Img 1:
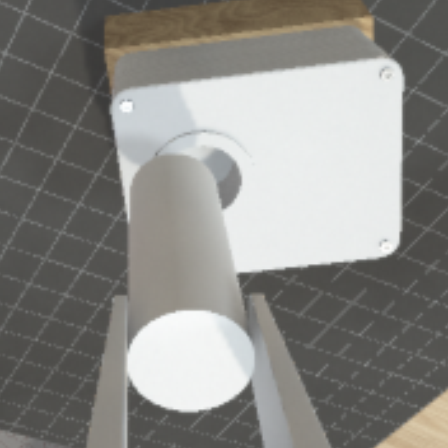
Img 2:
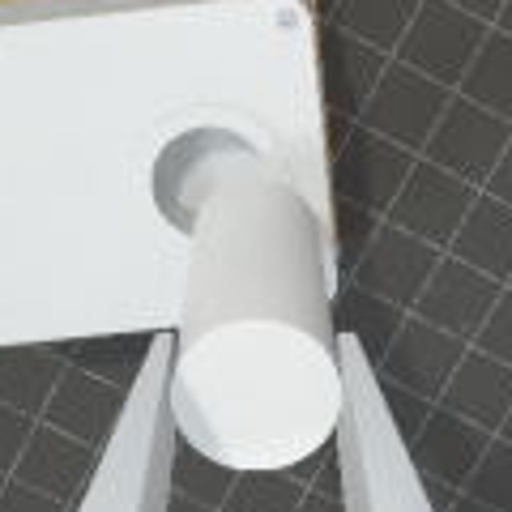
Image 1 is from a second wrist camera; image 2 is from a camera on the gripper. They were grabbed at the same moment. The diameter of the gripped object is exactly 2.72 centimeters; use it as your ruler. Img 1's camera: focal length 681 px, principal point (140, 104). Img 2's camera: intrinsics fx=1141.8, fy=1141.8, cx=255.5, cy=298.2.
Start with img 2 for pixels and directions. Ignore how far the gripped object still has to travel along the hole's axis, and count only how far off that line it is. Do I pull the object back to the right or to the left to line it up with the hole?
left
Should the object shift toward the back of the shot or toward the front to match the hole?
Toward the front
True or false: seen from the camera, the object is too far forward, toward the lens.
False
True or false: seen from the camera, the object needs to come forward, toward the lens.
True
